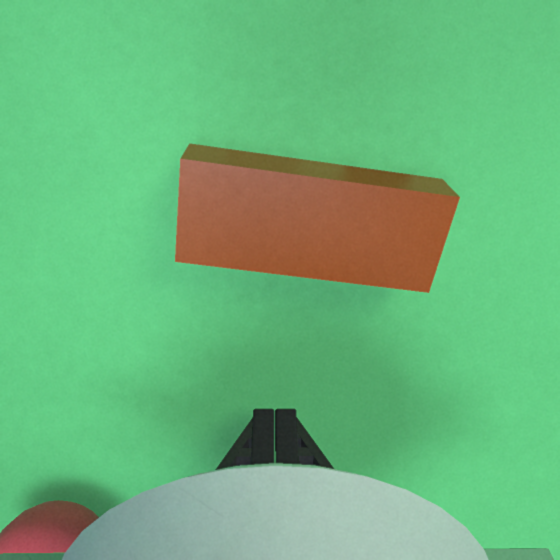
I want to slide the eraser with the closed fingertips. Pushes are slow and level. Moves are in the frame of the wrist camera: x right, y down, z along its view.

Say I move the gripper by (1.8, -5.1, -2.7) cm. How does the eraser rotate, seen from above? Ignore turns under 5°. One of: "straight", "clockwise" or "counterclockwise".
counterclockwise

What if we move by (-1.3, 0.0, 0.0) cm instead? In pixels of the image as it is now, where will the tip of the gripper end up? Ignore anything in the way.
(227, 419)
